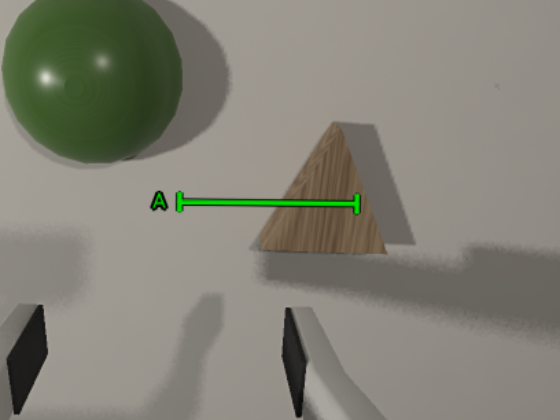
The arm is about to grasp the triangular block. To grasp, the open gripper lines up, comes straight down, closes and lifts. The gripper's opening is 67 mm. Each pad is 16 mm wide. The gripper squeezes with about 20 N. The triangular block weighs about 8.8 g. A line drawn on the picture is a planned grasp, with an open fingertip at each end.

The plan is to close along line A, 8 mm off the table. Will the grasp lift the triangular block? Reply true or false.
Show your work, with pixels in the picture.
Open fingertips: (179, 201) and (357, 203)
Way in: a finger hits the triangular block at (363, 188).
Answer: false
